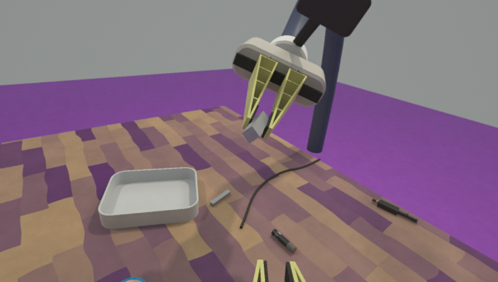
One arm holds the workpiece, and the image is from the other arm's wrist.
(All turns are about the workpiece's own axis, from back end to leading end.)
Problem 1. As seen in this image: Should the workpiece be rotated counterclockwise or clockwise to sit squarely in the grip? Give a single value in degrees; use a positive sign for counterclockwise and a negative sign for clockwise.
+28.7
